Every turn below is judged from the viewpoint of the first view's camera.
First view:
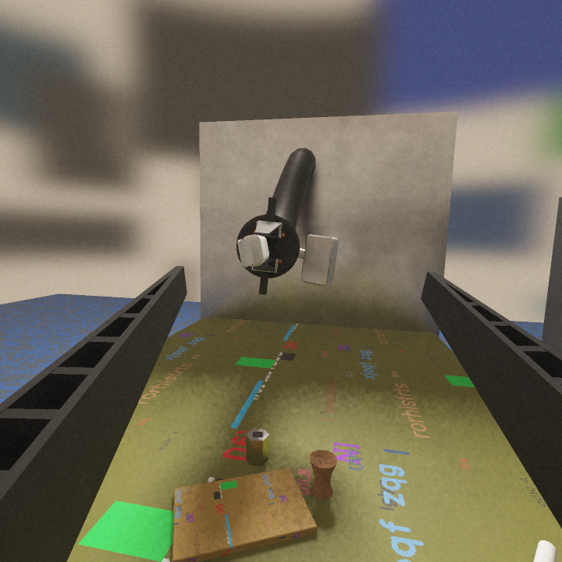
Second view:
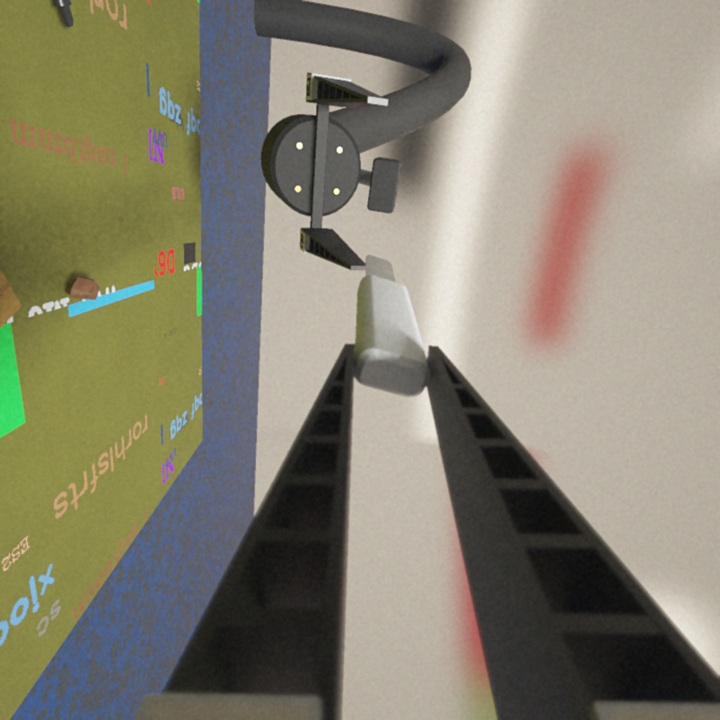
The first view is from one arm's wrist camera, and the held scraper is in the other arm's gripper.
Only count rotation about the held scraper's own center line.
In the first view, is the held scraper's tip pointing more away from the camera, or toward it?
toward
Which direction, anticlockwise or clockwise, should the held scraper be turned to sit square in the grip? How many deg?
16.4° clockwise
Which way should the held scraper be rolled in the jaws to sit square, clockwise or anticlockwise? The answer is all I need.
clockwise
